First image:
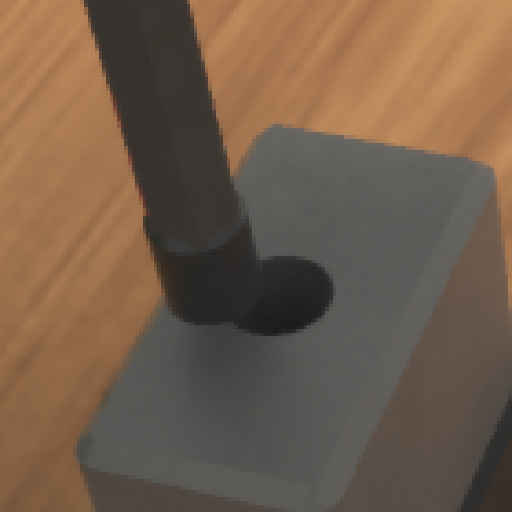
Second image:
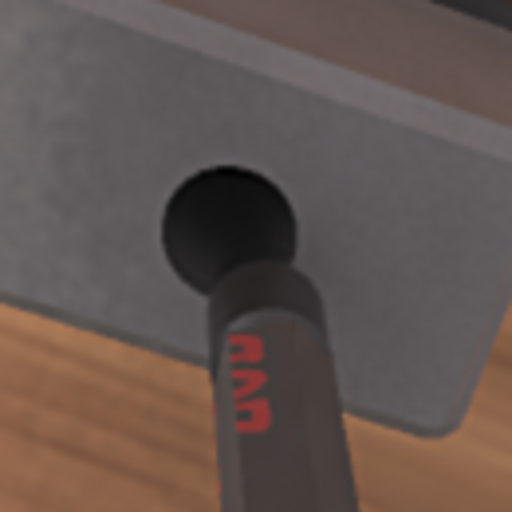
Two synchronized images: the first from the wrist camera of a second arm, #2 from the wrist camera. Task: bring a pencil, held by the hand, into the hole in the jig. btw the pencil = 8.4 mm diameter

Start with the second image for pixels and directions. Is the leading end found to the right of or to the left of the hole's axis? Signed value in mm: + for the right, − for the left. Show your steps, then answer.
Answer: Leading end at (265, 314), hole at (229, 234)
Gap along the axis ≈ 2.8 mm
Pushed straight in, it lands at (265, 299)
Its miss has a component of 39.3 px to the right
Scale that way ≈ 14.05 px/mm
Offset = 39.3 / 14.05 = 2.8 mm
Answer: 2.8
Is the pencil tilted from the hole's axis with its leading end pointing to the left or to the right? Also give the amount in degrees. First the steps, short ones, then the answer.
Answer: Leading end at (265, 314)
20 mm back along its center line: (279, 433)
If it were straight, that would be at (261, 434)
The difference has a component of 18.5 px to the right
At about 15.6 px/mm, that's 18.5 / 15.6 = 1.2 mm
Its tail end leans asin(1.2 / 20) = 3° that way, so its leading end points to the left
Answer: left, 3°
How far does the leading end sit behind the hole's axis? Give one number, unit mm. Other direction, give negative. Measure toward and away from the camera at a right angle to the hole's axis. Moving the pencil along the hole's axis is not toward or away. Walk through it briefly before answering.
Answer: The second image: leading end at (265, 314), hole at (229, 234)
The first image: leading end at (216, 295), hole at (277, 295)
Let g be the gap along the axis, d the offset away from the second image's camera, and s the offset to the right in the second image
s ≈ 2.8 mm
In the second image it looks 5.1 mm out along the axis: 0.34 g + 0.94 d - 0.02 s = 5.1
In the first image it looks 1.0 mm out along the axis: 0.72 g + 0.2 d - 0.67 s = 1.0
Solving: g = 2.7 mm, d = 4.5 mm
Answer: 4.5
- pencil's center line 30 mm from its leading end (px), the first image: (144, 28)
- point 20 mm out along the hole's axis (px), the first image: (239, 117)
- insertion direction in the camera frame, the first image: [0.04, 0.63, 0.78]
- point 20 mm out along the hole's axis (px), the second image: (221, 346)
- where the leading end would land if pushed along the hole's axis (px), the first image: (221, 318)
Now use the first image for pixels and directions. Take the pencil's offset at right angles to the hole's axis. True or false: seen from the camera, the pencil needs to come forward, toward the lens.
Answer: False
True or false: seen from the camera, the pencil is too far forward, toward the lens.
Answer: True
